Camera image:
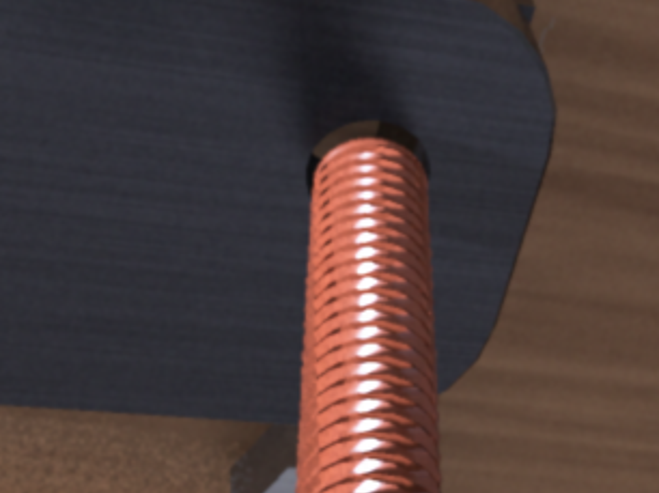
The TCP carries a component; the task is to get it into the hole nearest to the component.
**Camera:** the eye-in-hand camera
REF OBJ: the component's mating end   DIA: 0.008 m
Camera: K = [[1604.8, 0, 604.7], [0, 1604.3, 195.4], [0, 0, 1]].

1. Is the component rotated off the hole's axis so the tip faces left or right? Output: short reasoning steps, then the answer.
Tip at [370, 182]
20 mm back along its center line: [369, 370]
If it were straight, that would be at [406, 368]
The difference has a component of 36.5 px left
At about 17.02 px/mm, that's 36.5 / 17.02 = 2.1 mm
Its back end leans asin(2.1 / 20) = 6° that way, so its tip points right
Answer: Right
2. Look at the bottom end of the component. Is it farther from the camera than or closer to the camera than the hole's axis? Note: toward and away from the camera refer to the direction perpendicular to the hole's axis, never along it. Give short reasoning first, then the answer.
Tip at [370, 182], hole at [368, 173]
Gap along the axis ≈ 2.1 mm
Pushed straight in, it lands at [367, 166]
Its miss has a component of 7.4 px closer to the camera
Scale that way ≈ 11.76 px/mm
Offset = 7.4 / 11.76 = 0.6 mm
Answer: Closer
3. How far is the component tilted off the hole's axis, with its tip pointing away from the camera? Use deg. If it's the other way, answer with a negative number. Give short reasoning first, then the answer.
If it were straight, the component would be seen about 34° from end-on
It's seen about 34° from end-on
Its back end leans 34 - 34 = 0°
Answer: 0
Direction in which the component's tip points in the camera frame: [-0.12, -0.57, 0.82]
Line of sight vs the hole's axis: 34°
